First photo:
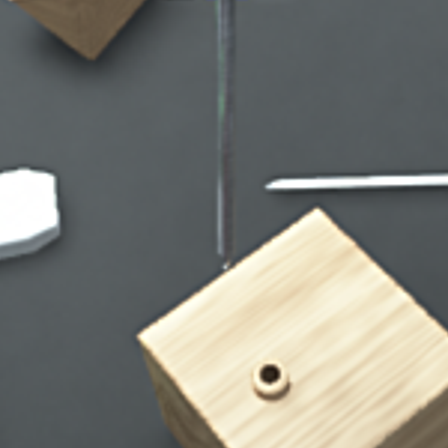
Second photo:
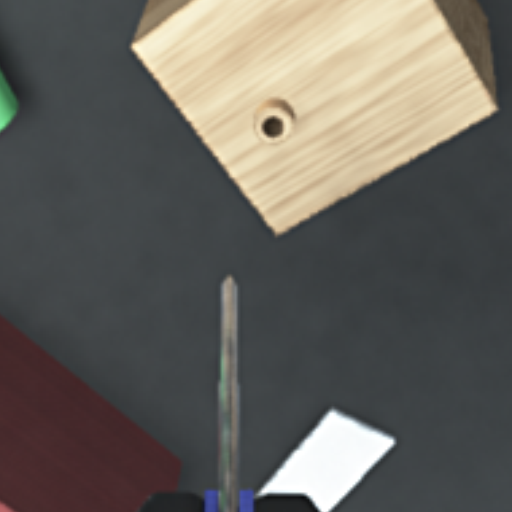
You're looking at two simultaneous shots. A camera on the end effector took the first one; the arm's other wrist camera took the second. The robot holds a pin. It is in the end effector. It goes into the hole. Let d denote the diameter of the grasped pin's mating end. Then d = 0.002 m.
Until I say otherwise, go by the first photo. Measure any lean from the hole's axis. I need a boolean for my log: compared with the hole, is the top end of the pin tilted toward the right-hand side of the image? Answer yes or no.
yes

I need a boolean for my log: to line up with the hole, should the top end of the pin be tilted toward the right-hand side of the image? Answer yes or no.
no

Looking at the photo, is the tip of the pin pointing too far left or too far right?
It's pointing too far left.

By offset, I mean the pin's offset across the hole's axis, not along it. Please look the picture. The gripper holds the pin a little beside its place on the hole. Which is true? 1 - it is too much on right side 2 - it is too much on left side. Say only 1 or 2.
2

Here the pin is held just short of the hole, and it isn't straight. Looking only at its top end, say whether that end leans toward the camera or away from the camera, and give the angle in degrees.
Away from the camera, 7.7°

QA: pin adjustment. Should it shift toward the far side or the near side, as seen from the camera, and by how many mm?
Far side, 2.4 mm
